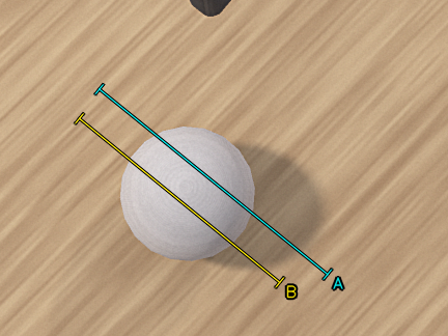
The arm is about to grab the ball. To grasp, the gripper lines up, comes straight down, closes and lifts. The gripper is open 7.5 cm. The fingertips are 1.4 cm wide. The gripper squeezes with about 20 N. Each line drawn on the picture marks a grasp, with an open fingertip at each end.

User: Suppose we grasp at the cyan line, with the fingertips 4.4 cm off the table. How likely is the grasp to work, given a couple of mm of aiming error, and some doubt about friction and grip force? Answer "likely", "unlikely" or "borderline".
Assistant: unlikely
